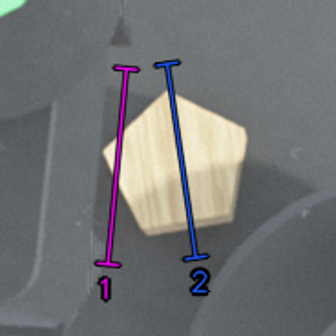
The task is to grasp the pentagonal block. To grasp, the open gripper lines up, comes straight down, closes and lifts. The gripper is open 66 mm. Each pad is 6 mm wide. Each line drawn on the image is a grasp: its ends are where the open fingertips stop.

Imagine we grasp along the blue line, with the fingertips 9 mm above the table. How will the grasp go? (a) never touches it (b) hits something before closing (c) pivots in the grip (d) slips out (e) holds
e
